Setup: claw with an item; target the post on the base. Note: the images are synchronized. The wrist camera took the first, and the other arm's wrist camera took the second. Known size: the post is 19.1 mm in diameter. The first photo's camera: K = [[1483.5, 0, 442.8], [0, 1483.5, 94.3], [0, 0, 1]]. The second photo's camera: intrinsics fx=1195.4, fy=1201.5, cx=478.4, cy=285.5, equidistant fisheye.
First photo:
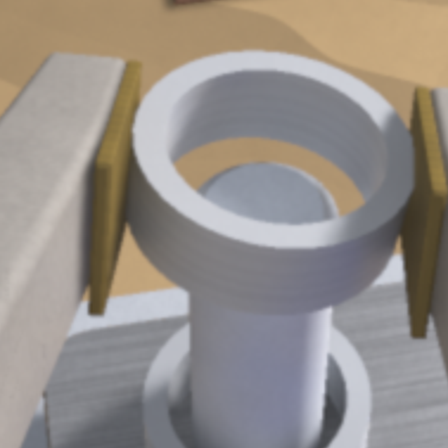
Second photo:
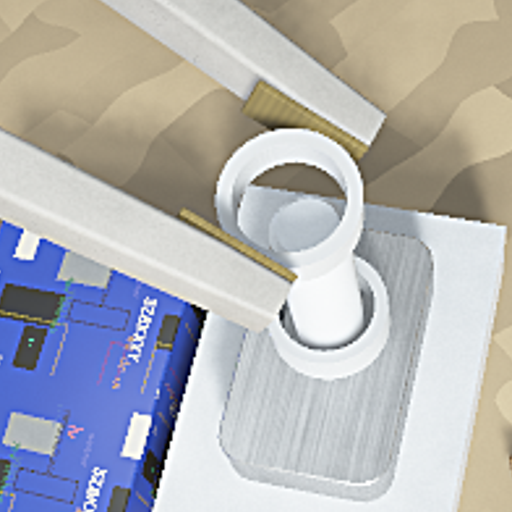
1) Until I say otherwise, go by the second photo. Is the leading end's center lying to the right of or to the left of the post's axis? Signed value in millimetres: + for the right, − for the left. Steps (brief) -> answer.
Leading end at (293, 214), post at (307, 226)
Gap along the axis ≈ 3.9 mm
Pushed straight on, it lands at (295, 222)
Its miss has a component of 11.2 px to the left
Scale that way ≈ 4.27 px/mm
Offset = 11.2 / 4.27 = 2.6 mm
So: -2.6
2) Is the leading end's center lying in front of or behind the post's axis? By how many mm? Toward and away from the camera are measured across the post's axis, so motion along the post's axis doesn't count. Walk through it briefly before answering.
The second photo: leading end at (293, 214), post at (307, 226)
The first photo: leading end at (263, 211), post at (263, 210)
Let g be the gap along the axis, d the offset away from the second photo's camera, and s the offset to the right in the second photo
s ≈ -2.6 mm
In the second photo it looks 3.6 mm out along the axis: 0.49 g + 0.87 d + 0.01 s = 3.6
In the first photo it looks -0.1 mm out along the axis: 0.62 g - 0.48 d + 0.63 s = -0.1
Solving: g = 4.0 mm, d = 1.9 mm
So: Behind, 1.9 mm
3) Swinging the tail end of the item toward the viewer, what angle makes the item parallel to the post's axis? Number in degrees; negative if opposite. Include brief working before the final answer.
Leading end at (293, 214)
10 mm back along its center line: (289, 199)
If it were straight, that would be at (287, 192)
The difference has a component of 6.4 px toward the viewer
At about 3.86 px/mm, that's 6.4 / 3.86 = 1.7 mm
Its tail end leans asin(1.7 / 10) = 10° that way, so its leading end points away from the viewer
So: -10
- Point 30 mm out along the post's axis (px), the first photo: (267, 40)
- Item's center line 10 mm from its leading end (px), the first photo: (276, 151)
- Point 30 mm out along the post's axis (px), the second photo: (292, 159)
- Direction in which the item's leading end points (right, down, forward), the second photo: [-0.07, 0.28, 0.96]
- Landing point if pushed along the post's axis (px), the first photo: (263, 231)
